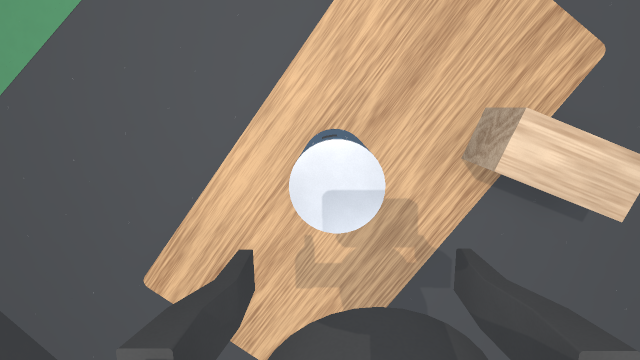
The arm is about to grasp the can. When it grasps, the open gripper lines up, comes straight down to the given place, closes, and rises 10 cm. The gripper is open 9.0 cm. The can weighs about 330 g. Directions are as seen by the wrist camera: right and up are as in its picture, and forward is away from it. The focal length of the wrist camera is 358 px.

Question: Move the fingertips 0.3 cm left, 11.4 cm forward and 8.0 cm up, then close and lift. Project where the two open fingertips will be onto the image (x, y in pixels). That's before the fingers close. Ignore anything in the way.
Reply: [277, 128] and [395, 127]

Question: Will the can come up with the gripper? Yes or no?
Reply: No

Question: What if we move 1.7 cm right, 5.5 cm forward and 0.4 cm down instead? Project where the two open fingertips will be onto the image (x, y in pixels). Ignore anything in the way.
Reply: [298, 253] and [448, 252]

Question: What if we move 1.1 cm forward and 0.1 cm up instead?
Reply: [258, 262] and [446, 262]

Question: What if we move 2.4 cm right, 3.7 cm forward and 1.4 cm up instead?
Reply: [310, 228] and [474, 227]

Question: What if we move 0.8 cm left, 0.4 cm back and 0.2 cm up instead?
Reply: [234, 267] and [440, 267]
